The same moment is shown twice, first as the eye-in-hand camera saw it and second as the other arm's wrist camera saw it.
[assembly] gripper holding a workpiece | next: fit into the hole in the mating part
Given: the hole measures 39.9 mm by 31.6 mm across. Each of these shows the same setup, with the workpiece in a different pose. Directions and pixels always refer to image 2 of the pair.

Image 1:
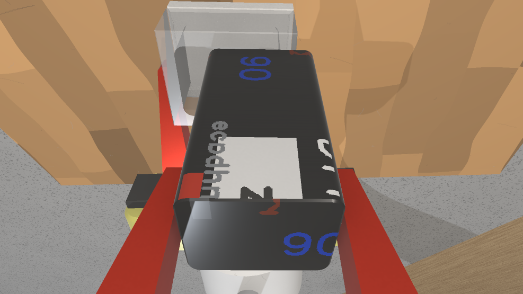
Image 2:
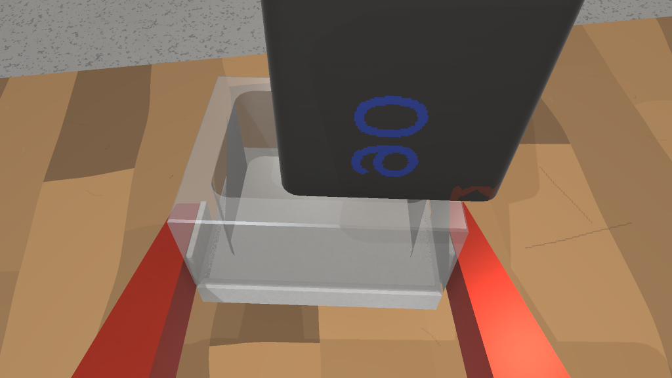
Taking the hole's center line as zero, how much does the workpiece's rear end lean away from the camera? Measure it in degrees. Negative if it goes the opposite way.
0
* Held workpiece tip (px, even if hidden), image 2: (385, 141)

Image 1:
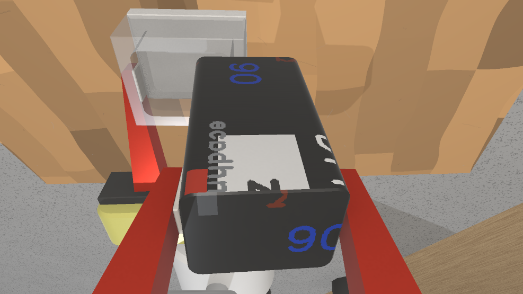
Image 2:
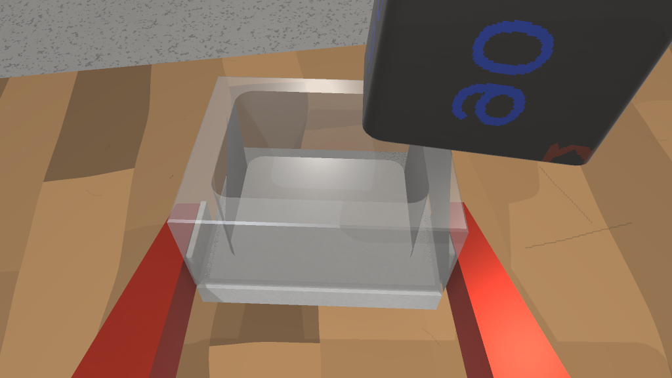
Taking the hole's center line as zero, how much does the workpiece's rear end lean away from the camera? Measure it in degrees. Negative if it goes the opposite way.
5
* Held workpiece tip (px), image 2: (465, 103)

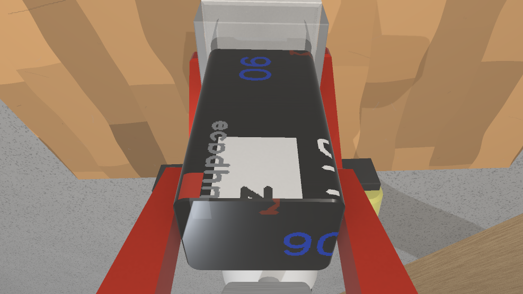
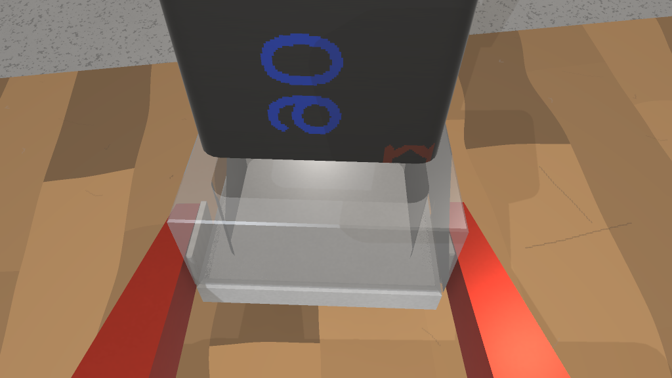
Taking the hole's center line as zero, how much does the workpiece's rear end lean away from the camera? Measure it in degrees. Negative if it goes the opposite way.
0
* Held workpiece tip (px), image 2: (322, 103)
